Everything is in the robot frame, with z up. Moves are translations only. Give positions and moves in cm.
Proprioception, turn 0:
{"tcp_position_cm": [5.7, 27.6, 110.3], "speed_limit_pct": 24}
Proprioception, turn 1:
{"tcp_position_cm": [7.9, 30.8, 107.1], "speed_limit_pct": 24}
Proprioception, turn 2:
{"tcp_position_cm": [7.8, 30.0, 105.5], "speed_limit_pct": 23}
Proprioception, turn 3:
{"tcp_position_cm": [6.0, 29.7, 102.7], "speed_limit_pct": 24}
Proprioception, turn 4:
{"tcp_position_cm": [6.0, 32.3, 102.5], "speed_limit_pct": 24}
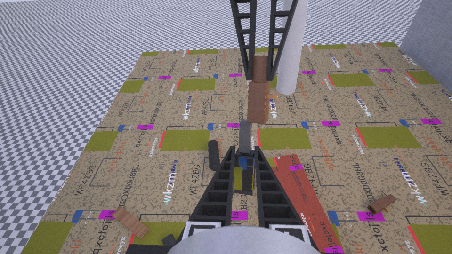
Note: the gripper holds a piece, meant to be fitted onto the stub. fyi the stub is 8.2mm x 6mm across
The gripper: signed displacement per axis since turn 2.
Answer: [-1.8, 2.3, -3.0]

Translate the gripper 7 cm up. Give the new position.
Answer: [6.0, 32.3, 109.5]
